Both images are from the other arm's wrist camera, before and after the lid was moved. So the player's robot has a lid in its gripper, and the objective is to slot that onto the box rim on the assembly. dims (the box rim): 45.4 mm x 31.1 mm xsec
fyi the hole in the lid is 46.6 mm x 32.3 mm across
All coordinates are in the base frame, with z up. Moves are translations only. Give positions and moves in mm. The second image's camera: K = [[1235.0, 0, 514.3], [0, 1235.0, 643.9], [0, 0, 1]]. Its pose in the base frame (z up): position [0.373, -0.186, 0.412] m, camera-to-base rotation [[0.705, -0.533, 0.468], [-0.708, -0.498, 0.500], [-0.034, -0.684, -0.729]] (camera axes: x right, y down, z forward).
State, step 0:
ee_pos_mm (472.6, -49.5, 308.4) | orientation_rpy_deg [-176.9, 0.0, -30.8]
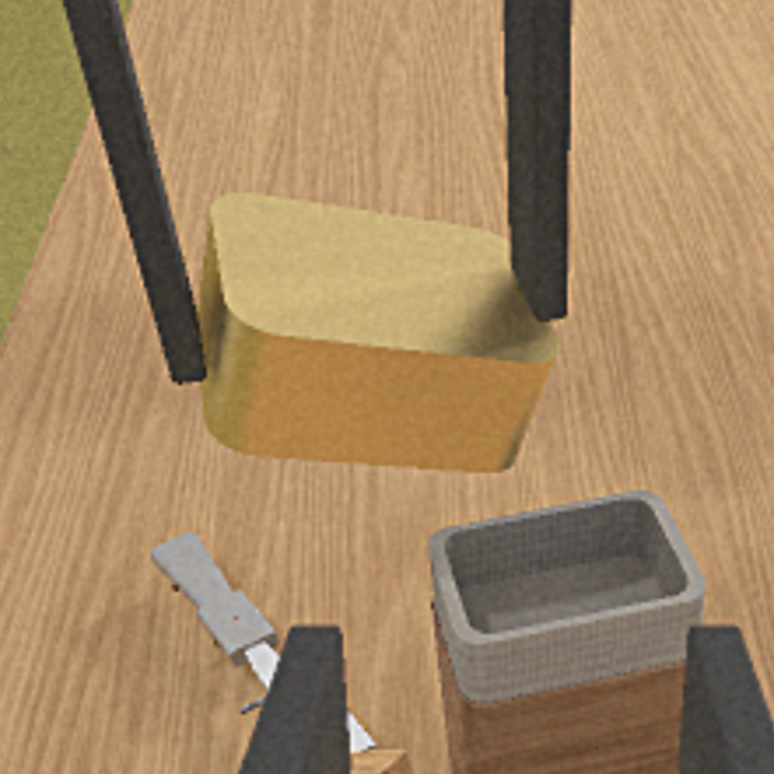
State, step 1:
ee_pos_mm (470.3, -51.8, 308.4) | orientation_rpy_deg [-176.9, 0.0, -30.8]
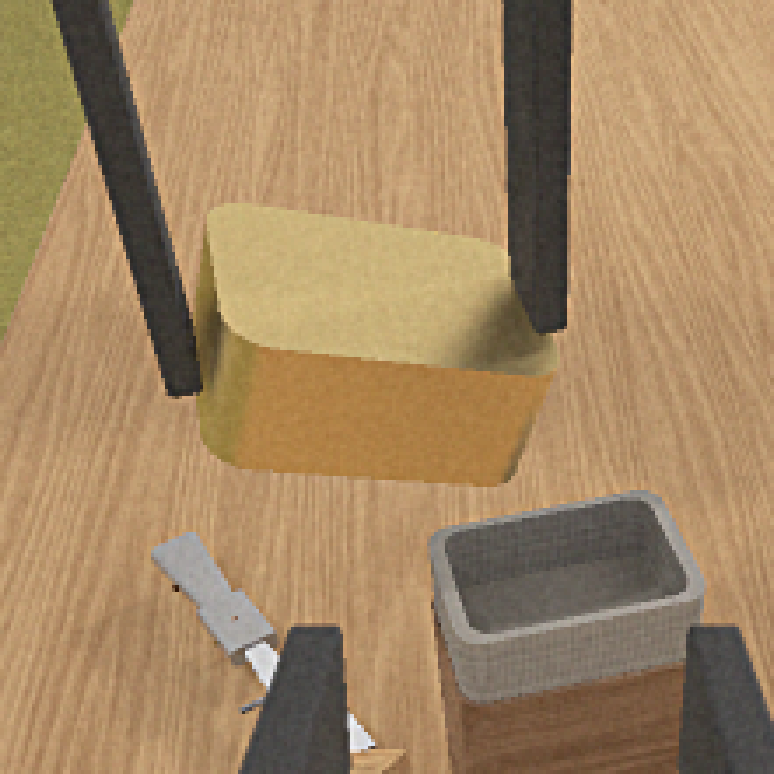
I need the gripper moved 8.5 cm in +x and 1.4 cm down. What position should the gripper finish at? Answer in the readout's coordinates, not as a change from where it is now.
(555.3, -51.8, 294.4)
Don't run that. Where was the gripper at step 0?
(472.6, -49.5, 308.4)
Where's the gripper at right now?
(470.3, -51.8, 308.4)
